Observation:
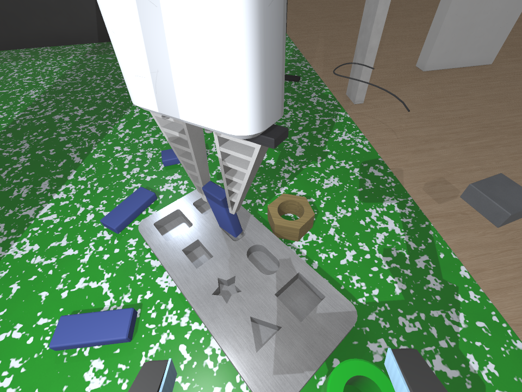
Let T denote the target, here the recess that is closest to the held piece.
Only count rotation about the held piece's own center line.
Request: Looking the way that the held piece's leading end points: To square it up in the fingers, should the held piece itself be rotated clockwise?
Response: no
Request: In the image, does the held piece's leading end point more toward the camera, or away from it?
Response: away
